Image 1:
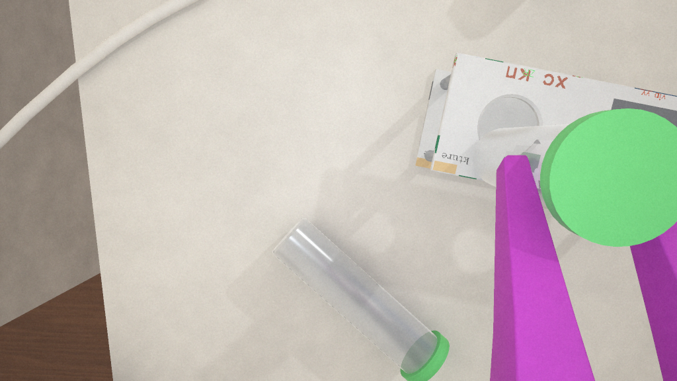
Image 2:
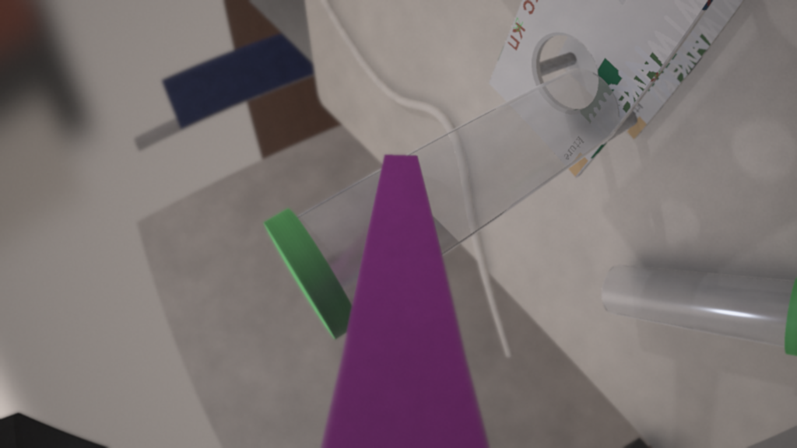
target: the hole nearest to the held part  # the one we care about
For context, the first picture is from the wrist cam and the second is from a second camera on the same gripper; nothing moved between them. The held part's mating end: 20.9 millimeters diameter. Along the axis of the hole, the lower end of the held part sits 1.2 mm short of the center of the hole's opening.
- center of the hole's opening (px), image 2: (563, 74)

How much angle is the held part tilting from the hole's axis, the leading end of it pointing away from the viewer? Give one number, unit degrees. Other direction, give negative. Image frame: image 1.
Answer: +5

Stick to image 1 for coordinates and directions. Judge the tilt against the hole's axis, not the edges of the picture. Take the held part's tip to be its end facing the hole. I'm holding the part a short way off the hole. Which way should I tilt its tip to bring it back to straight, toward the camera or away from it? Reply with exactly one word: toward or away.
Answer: toward

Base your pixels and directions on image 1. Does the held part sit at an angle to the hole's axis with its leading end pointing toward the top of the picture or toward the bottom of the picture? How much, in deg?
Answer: 1 deg up
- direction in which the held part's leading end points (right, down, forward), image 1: [0.10, -0.12, 0.99]
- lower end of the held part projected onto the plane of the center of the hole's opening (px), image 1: (501, 157)
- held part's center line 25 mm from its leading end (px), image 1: (523, 161)
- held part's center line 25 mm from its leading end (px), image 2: (527, 142)

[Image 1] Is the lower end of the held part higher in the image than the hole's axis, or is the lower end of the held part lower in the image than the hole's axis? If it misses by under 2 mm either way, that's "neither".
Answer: lower

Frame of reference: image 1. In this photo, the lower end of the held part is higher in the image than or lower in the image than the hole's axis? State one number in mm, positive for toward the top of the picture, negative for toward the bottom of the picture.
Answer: -10.8
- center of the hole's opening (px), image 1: (510, 127)
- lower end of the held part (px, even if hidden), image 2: (588, 104)
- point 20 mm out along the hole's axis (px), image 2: (515, 92)
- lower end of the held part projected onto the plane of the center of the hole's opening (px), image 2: (590, 103)

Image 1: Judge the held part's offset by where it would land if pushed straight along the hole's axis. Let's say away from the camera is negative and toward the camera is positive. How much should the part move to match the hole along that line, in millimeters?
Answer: -2.8 mm

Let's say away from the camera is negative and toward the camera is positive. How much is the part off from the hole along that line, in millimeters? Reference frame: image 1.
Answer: +2.8 mm
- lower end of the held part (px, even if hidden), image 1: (502, 157)
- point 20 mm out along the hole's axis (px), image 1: (532, 125)

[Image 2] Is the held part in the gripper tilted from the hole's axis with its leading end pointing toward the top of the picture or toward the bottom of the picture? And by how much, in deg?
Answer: 4 deg up

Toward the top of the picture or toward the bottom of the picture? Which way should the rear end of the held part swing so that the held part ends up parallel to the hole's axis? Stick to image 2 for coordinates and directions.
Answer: up

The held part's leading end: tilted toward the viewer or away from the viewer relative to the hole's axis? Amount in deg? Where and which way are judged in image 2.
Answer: 3 deg toward
